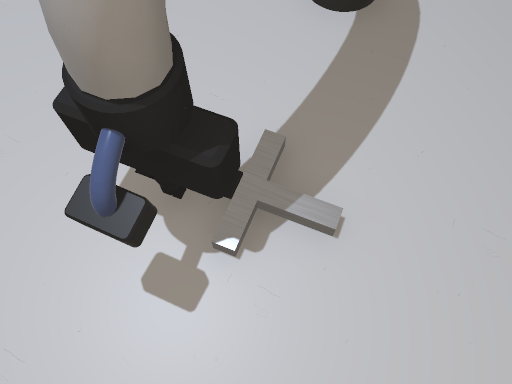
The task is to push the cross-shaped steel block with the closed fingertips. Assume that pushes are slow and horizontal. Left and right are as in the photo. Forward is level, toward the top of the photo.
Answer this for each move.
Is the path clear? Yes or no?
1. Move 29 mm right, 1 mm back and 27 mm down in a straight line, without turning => No
